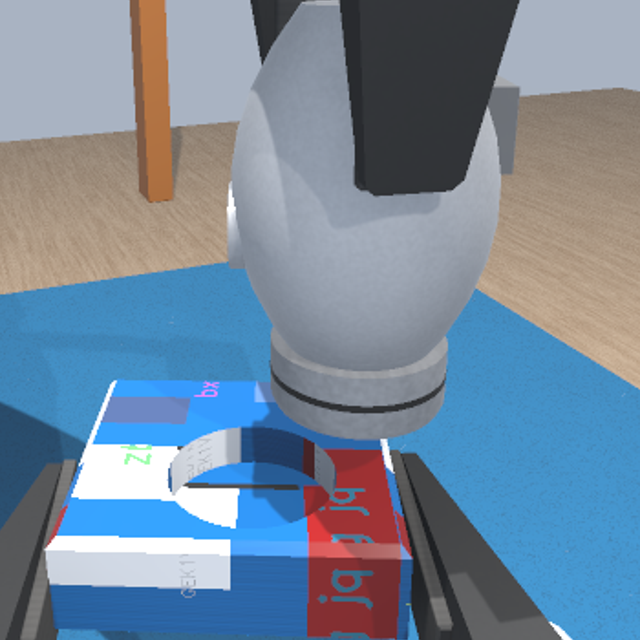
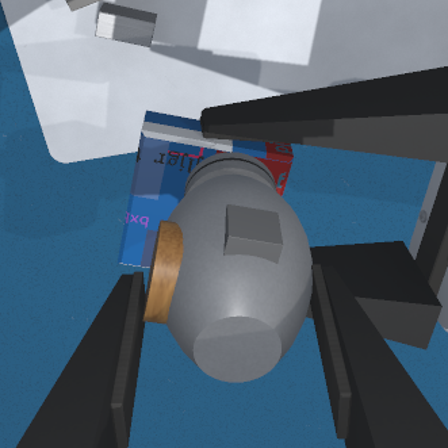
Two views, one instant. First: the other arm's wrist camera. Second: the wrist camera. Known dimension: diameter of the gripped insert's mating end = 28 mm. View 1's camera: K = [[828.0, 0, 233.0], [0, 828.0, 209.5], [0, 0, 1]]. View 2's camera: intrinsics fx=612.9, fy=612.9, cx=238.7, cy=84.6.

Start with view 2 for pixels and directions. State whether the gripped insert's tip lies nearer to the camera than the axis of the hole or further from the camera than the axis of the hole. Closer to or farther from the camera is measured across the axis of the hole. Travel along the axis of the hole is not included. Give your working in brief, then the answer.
View 2: tip at (230, 189), hole at (224, 210)
View 1: tip at (356, 394), hole at (251, 472)
Let g be the gap along the axis, d the offset away from view 2's camera, and s the offset to the right in view 2
s ≈ 2.0 mm
In view 2 it looks -6.2 mm out along the axis: 0.57 g + 0.82 d - 0.01 s = -6.2
In view 1 it looks 12.1 mm out along the axis: 0.82 g - 0.12 d - 0.56 s = 12.1
Solving: g = 13.6 mm, d = -17.0 mm
=> nearer
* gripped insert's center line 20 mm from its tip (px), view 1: (359, 281)
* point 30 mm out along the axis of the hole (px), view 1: (250, 307)
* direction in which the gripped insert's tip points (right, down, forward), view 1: [0.01, 0.96, 0.29]
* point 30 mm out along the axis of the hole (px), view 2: (226, 269)
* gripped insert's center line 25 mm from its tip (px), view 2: (232, 240)
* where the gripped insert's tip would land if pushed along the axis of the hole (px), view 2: (229, 166)
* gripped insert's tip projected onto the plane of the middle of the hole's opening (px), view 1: (353, 467)
